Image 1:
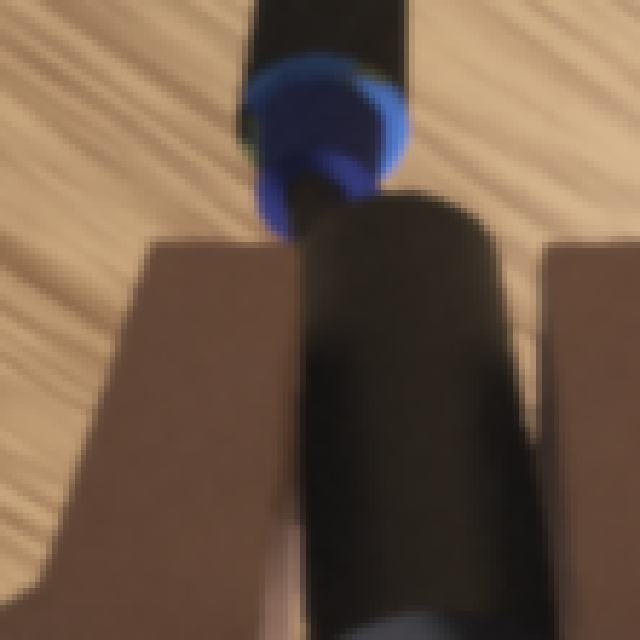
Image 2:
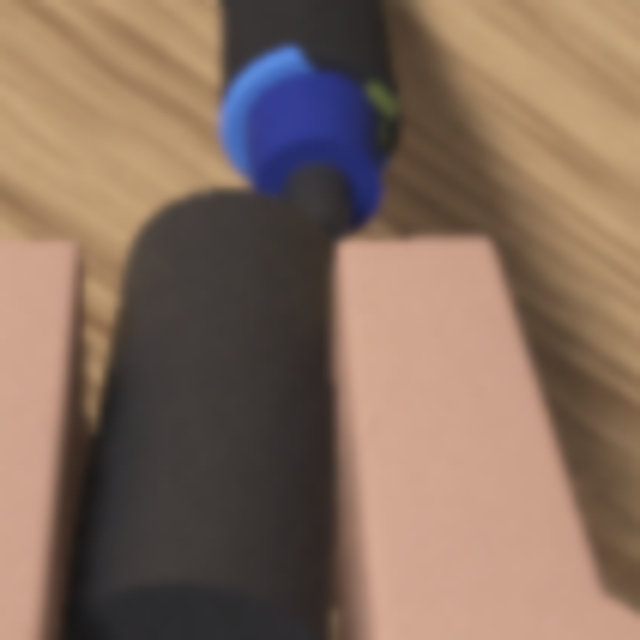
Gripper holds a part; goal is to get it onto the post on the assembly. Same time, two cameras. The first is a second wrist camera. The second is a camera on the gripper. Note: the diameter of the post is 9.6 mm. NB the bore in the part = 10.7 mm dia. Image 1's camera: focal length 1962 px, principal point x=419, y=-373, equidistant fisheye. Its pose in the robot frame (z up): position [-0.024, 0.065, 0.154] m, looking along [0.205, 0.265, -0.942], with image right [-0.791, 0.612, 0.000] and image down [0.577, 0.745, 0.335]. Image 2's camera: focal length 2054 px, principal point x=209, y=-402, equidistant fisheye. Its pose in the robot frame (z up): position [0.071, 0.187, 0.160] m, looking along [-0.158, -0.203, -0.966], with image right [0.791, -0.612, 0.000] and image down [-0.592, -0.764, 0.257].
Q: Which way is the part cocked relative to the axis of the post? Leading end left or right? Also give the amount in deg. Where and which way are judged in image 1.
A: Left, 4°

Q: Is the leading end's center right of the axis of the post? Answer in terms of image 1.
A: Yes

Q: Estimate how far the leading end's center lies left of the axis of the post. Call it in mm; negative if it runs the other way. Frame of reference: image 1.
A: -6

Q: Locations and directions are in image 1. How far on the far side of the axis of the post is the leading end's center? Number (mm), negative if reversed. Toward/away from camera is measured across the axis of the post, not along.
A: -1

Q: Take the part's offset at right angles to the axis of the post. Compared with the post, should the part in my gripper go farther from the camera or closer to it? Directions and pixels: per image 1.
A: It should go farther from the camera.
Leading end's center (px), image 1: x=396, y=271
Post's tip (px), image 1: x=312, y=249
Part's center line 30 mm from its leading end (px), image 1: x=429, y=604
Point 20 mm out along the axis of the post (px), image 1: x=297, y=450
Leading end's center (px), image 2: x=233, y=276
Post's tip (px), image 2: x=321, y=238
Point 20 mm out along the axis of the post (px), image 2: x=338, y=427
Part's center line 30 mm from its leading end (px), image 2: x=199, y=594
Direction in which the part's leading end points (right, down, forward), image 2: [0.07, -0.26, 0.96]
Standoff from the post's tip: 3 mm
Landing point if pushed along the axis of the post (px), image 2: x=232, y=248
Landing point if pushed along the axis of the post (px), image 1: x=397, y=241
